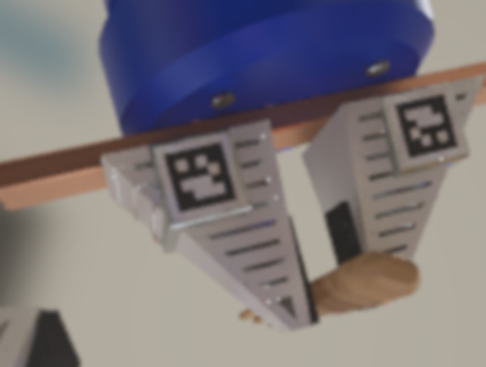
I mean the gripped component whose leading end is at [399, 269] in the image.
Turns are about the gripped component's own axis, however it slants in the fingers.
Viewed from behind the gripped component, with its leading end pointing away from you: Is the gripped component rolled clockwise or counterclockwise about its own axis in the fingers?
counterclockwise
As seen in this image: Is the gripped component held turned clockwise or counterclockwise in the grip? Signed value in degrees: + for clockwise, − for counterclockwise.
29
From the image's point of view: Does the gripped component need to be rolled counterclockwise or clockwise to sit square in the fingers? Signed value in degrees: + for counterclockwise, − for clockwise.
29
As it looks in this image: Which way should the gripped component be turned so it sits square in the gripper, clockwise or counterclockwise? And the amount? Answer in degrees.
counterclockwise, 29°
